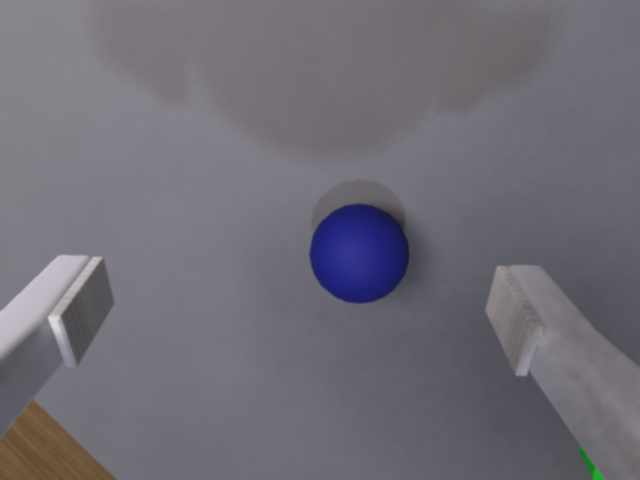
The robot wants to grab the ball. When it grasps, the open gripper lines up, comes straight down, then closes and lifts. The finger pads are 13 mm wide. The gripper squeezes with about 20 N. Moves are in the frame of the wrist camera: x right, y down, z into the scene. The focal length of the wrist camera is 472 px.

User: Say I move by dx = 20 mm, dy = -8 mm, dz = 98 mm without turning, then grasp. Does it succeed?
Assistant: Yes

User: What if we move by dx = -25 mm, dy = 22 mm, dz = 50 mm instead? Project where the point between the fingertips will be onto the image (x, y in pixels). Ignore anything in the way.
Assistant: (232, 335)
